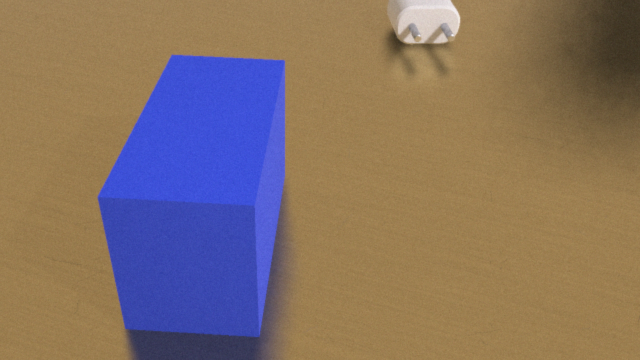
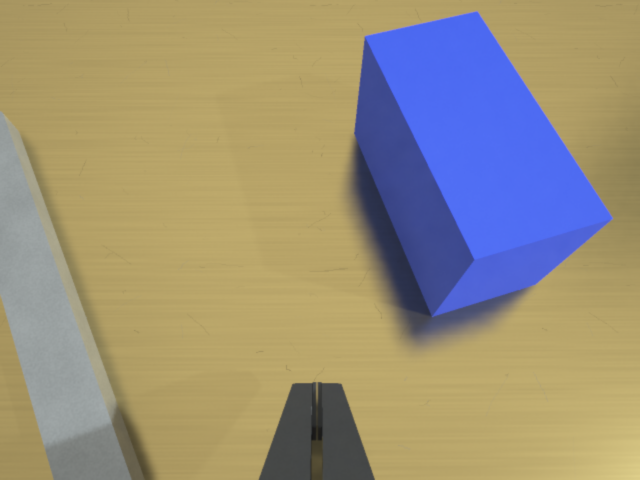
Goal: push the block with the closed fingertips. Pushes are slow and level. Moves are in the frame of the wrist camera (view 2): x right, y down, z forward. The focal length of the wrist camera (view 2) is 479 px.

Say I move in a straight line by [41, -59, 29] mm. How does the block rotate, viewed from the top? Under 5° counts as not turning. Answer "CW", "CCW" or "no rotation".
CCW

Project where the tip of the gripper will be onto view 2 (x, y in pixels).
[431, 200]
